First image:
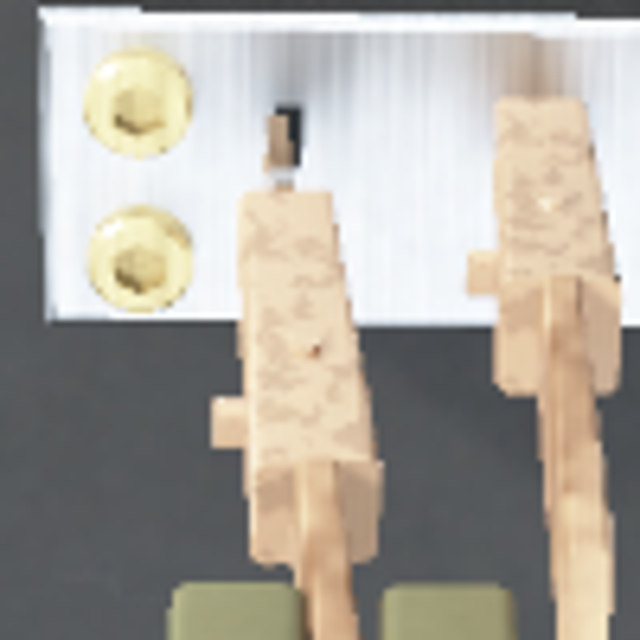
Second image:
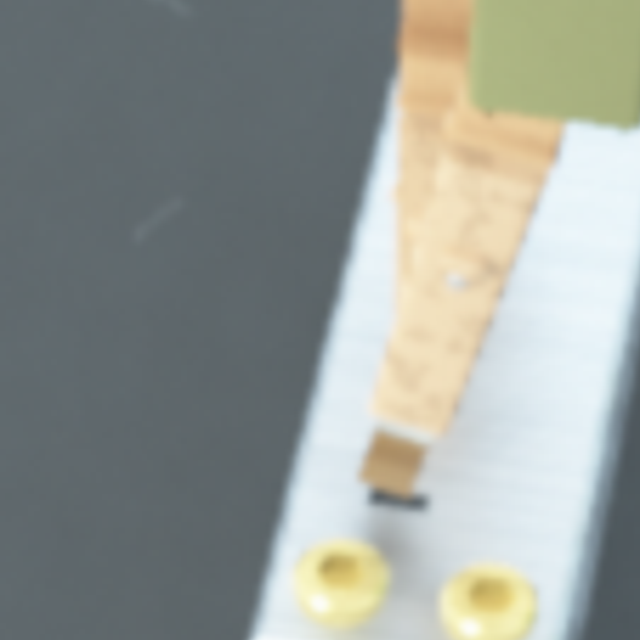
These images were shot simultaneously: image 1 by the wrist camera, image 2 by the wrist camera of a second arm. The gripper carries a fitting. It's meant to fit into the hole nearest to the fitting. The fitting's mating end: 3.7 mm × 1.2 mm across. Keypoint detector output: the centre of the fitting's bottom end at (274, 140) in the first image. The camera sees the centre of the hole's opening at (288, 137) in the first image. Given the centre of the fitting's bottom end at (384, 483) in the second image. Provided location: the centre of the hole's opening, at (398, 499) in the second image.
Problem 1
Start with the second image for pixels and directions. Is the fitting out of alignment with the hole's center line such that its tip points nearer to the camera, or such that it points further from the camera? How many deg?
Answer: 4 deg nearer
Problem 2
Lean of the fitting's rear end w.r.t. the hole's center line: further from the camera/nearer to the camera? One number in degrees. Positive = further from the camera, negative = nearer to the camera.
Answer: +4
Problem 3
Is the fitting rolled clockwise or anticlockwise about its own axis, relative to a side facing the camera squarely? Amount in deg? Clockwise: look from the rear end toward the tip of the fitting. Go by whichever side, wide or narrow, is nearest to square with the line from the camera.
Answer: Can't tell exactly from this view: somewhere between 11 deg clockwise and 20 deg anticlockwise. A closer look or another angle would help.
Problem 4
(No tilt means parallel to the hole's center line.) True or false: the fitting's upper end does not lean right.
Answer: false
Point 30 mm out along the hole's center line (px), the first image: (274, 418)
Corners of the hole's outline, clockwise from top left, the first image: (275, 104), (302, 104), (302, 170), (275, 170)
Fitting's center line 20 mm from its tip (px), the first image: (301, 381)
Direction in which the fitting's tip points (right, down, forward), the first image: [-0.09, -0.57, 0.81]
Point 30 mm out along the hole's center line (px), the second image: (420, 169)
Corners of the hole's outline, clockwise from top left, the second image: (370, 486), (431, 495), (427, 513), (366, 503)
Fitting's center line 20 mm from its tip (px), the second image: (462, 259)
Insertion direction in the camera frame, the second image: [0.00, 0.56, 0.83]
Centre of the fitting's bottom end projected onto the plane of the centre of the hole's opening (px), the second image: (383, 505)
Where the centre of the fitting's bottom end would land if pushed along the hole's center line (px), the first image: (275, 122)
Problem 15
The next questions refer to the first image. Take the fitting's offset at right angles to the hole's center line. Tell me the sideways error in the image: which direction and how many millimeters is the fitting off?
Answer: Left, 0.7 mm
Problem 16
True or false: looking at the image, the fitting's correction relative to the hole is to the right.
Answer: True
